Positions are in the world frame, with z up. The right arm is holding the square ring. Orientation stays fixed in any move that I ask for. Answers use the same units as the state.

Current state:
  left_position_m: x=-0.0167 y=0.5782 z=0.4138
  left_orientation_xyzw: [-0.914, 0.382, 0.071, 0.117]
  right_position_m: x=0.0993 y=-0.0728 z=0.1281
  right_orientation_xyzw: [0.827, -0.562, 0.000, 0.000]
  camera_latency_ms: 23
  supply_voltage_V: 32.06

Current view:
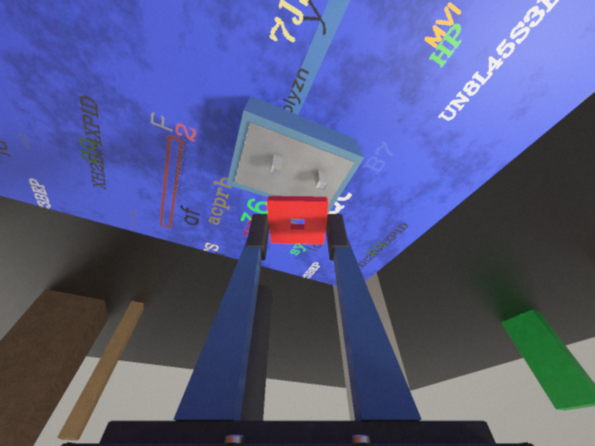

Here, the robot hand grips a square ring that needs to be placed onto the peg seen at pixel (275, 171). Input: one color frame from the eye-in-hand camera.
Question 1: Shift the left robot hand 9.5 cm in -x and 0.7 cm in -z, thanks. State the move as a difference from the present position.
x=-0.0950 y=0.0000 z=-0.0070
